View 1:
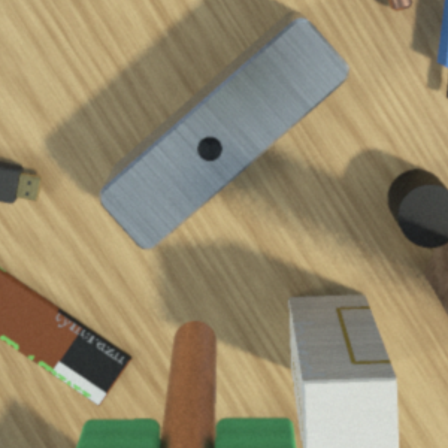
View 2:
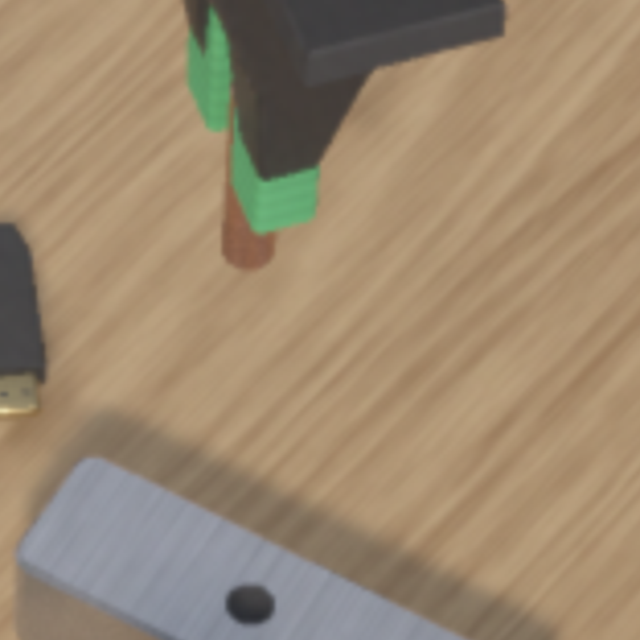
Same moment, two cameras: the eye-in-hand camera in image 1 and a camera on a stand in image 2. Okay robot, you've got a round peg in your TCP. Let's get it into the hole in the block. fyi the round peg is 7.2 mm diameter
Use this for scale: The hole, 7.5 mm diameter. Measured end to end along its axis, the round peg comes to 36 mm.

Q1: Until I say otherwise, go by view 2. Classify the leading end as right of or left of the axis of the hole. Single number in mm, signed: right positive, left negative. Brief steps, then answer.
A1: Leading end at (248, 253), hole at (250, 604)
Gap along the axis ≈ 88.1 mm
Pushed straight in, it lands at (225, 614)
Its miss has a component of 23.9 px left
Scale that way ≈ 6.7 px/mm
Offset = 23.9 / 6.7 = 3.6 mm
So: -3.6

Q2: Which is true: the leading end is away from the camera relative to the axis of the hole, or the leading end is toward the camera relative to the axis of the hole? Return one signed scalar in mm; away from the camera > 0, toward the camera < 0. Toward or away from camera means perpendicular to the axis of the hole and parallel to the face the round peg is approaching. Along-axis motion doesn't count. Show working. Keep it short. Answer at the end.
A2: View 2: leading end at (248, 253), hole at (250, 604)
View 1: leading end at (195, 338), hole at (209, 148)
Let g be the gap along the axis, d the offset away from view 2's camera, and s the offset to the right in view 2
s ≈ -3.6 mm
In view 2 it looks 46.0 mm out along the axis: 0.54 g + 0.84 d = 46.0
In view 1 it looks 1.0 mm across the axis (right is positive): -0.96 d + 0.28 s = 1.0
Solving: g = 88.4 mm, d = -2.1 mm
So: -2.1
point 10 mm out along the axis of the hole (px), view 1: (208, 159)
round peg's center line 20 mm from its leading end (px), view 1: (189, 427)
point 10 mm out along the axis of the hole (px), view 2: (253, 567)
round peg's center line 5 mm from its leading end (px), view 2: (249, 230)
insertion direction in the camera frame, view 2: [0.00, 0.63, 0.78]
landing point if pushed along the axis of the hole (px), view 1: (211, 162)
